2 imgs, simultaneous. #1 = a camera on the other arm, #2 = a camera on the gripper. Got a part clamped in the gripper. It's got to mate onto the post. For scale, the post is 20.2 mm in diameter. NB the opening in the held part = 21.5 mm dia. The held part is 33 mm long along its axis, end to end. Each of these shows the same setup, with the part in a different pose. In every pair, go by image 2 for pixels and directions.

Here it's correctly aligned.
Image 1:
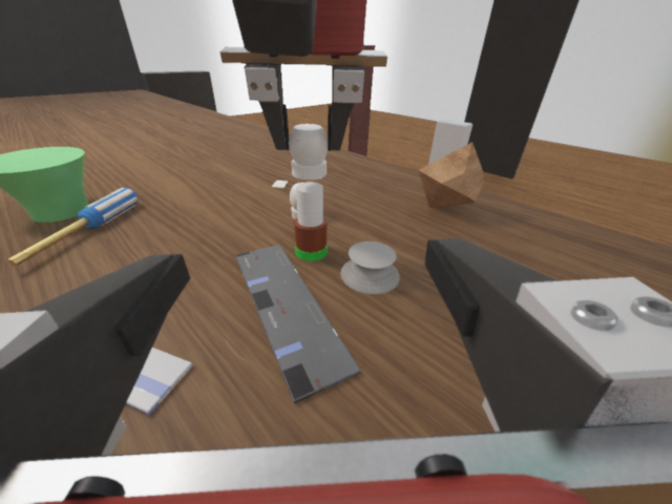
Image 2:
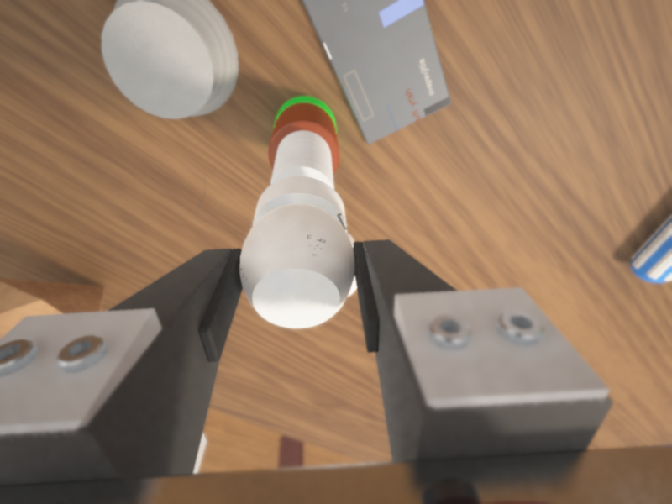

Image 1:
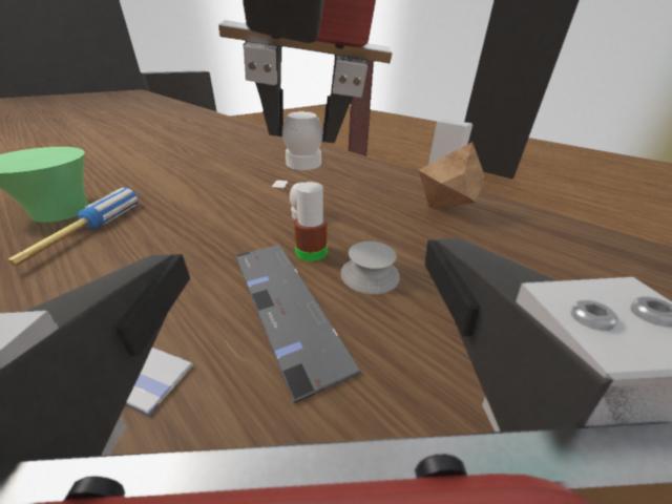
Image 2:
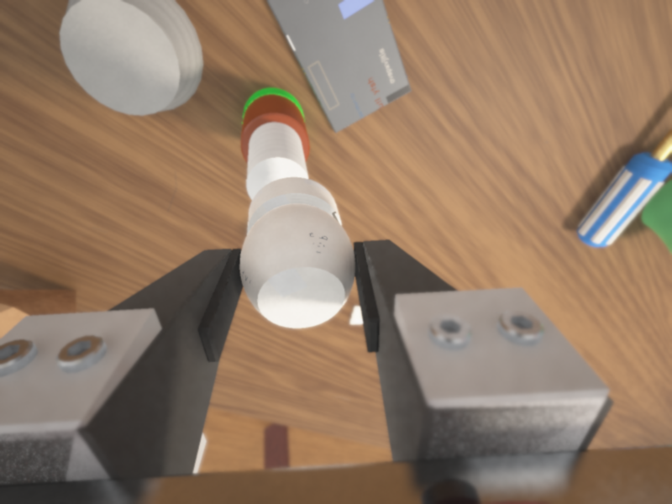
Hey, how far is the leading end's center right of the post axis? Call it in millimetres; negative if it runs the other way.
3.8

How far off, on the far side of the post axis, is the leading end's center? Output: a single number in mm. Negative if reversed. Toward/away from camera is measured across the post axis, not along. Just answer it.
-0.5

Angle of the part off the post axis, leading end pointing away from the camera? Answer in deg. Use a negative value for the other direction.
3

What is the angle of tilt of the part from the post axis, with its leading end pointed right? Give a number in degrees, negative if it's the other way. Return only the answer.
1
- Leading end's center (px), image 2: (293, 216)

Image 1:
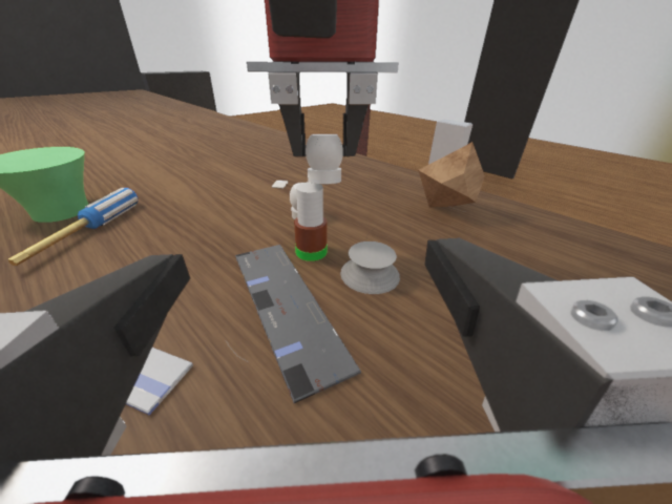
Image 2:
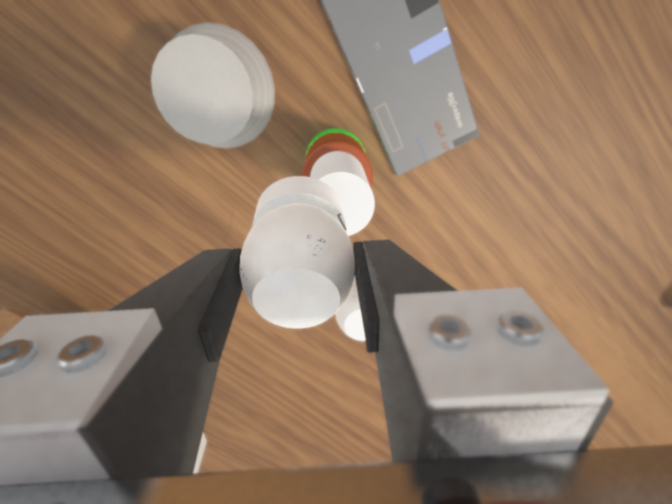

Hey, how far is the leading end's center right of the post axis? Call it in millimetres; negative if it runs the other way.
-11.4

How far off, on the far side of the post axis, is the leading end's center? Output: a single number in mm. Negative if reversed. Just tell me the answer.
1.7

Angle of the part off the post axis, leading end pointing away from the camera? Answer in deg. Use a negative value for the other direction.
-12

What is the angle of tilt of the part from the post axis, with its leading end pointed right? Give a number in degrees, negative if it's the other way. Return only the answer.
-2
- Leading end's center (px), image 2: (301, 215)

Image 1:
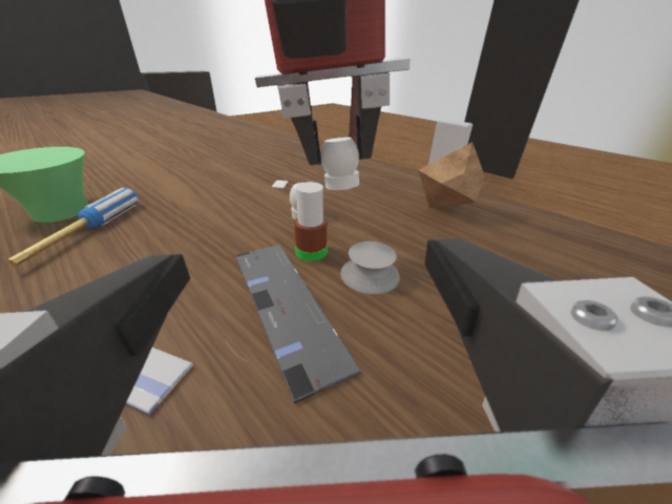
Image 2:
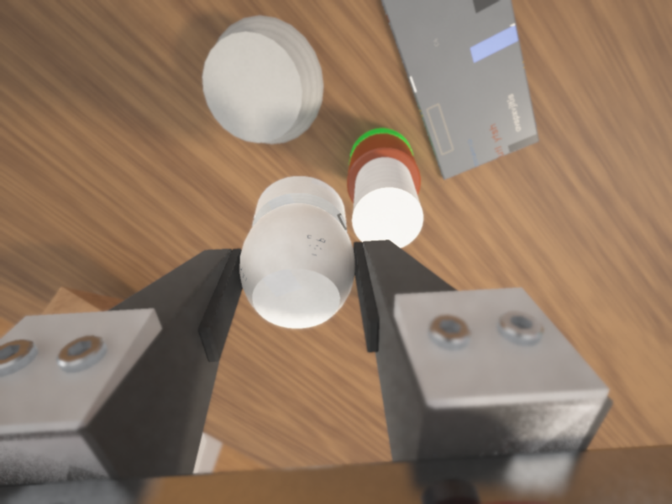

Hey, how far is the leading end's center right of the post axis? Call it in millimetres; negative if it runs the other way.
-24.9

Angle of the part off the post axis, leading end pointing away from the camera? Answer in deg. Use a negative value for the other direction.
-7

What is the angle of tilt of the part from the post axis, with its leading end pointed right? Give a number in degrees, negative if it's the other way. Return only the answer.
-8
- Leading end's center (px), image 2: (301, 215)

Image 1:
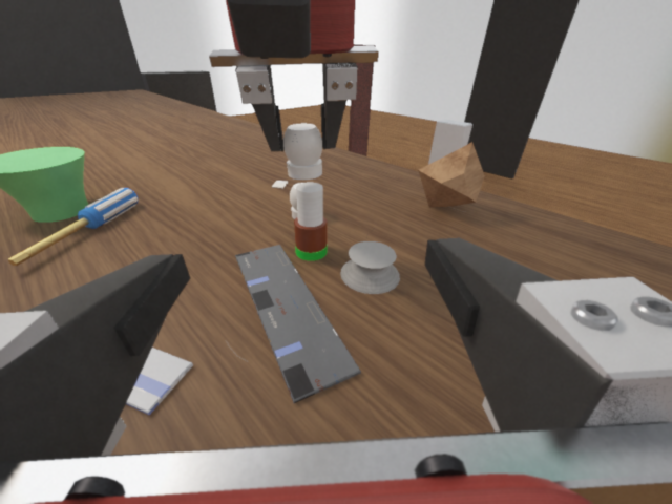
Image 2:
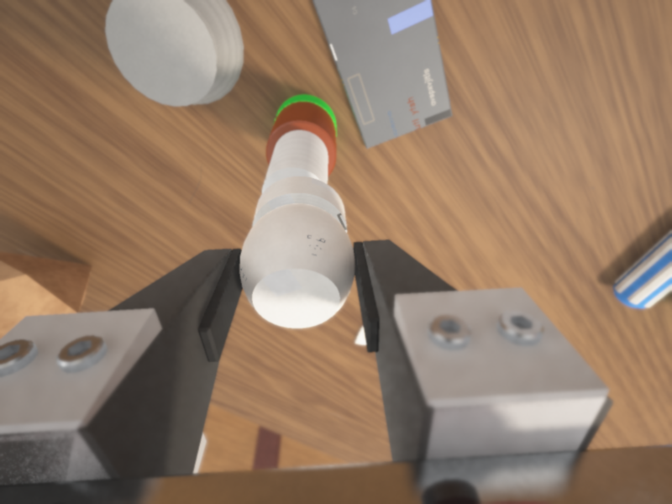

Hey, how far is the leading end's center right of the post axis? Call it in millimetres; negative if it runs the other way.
2.7

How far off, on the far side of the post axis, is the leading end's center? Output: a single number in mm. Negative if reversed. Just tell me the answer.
-1.1

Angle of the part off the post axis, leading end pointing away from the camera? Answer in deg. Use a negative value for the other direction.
1

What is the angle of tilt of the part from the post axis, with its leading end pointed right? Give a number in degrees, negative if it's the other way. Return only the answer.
-2
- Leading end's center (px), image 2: (301, 215)

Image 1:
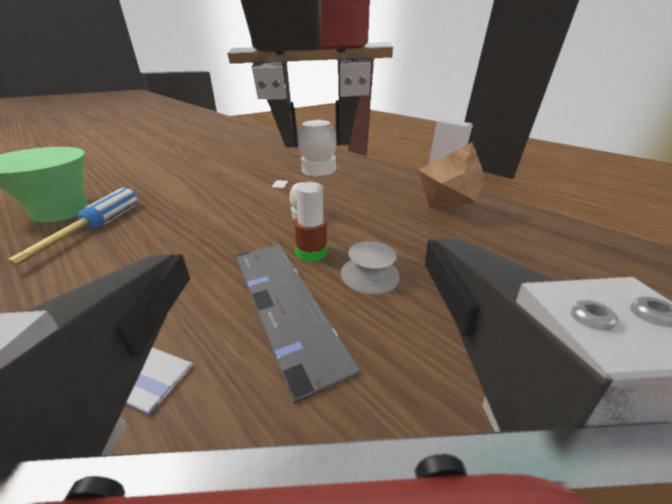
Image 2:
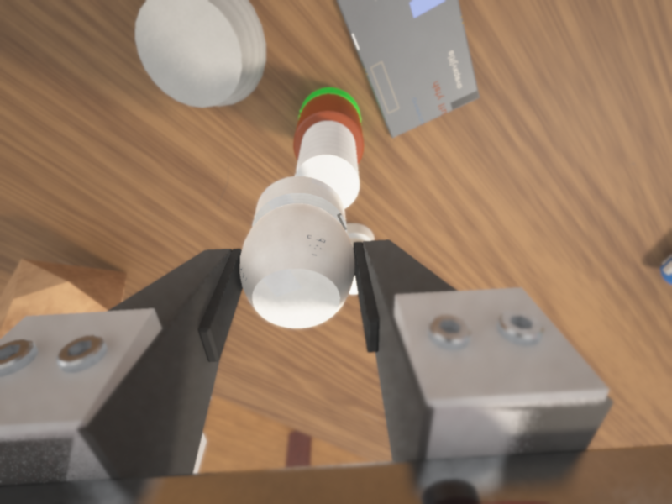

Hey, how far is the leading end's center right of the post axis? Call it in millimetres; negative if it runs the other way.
-6.7

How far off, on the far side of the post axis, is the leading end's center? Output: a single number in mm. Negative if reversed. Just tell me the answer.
3.5

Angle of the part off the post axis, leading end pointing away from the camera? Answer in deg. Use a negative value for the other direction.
0

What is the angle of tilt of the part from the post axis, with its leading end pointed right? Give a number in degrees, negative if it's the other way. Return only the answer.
-3
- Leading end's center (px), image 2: (301, 215)
